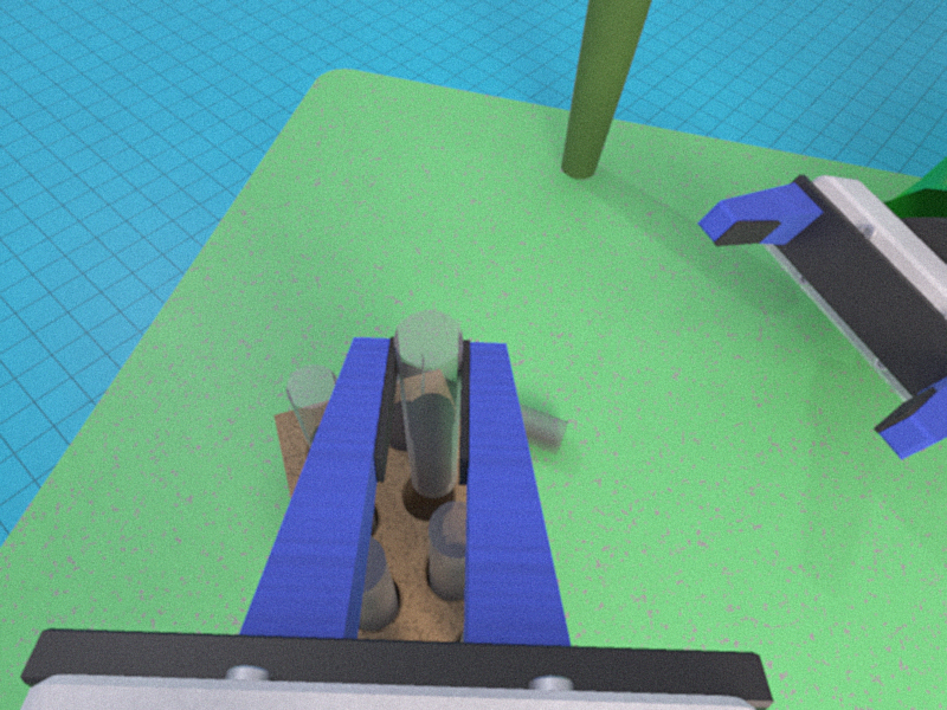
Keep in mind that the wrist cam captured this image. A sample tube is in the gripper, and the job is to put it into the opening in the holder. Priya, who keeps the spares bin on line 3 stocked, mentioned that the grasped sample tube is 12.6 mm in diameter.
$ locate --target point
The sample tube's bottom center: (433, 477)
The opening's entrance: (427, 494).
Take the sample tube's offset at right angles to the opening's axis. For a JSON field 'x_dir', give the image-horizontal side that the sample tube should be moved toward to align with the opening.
left
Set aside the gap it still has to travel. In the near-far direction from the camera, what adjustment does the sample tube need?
Move it nearer the camera.
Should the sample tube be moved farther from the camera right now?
No
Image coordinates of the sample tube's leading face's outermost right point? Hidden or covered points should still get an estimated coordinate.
(454, 476)
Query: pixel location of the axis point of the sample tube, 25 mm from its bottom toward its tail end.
(432, 439)
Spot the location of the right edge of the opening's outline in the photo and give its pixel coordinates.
(453, 493)
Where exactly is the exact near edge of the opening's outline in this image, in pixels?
(428, 520)
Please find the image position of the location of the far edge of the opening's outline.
(427, 469)
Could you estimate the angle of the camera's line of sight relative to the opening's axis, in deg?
20
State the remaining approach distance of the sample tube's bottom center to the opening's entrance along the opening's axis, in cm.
0.91 cm
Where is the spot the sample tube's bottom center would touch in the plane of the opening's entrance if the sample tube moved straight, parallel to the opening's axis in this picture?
(434, 488)
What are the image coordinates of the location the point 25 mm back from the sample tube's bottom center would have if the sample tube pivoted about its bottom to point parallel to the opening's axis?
(433, 439)
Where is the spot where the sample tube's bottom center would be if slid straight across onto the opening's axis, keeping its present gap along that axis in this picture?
(427, 483)
